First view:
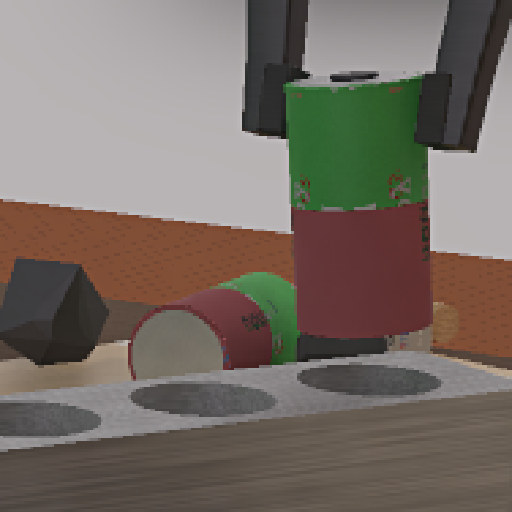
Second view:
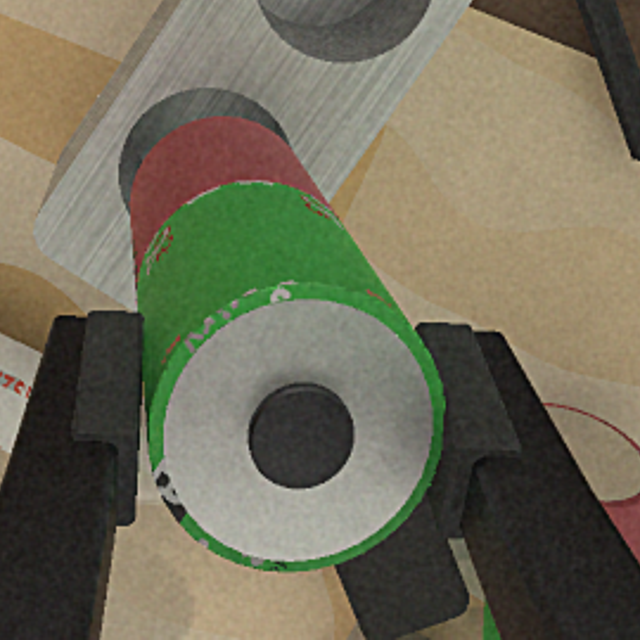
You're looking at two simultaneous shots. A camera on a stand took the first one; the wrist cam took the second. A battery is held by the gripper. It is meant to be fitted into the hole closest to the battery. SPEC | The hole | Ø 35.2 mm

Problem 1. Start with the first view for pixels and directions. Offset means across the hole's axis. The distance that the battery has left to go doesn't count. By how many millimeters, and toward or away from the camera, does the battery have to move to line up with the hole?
0.8 mm toward the camera.
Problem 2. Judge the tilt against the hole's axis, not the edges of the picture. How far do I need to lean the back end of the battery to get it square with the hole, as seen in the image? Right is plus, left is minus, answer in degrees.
5.2°
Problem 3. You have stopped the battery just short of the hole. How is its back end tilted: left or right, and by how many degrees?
Left, 5.2°
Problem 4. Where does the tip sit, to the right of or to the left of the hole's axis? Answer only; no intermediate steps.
Left
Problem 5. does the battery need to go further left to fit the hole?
no
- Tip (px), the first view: (364, 325)
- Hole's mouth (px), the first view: (368, 379)
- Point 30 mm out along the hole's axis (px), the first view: (375, 260)
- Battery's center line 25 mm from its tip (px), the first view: (360, 225)
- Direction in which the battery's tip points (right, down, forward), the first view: [0.09, 0.97, 0.22]
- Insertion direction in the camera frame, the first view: [0.01, 0.97, 0.25]
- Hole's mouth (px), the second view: (206, 174)
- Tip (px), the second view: (219, 204)
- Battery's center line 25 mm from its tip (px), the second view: (243, 270)
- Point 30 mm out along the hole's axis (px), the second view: (213, 247)
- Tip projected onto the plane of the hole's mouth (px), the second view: (216, 174)
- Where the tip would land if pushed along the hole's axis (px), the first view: (361, 378)
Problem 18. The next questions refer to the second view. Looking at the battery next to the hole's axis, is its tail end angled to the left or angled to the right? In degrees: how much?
5.2° right
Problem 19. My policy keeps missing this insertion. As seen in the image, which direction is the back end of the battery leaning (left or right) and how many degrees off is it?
Right, 5.2 degrees
